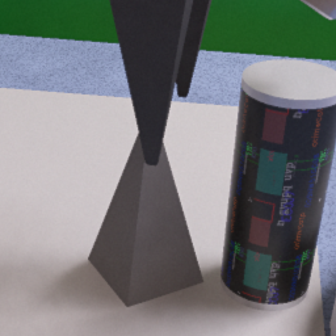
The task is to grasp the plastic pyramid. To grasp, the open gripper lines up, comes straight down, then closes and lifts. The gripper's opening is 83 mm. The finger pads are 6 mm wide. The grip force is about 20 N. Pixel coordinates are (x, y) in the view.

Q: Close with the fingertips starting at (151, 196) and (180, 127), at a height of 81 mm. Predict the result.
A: It slips out as the fingers close.
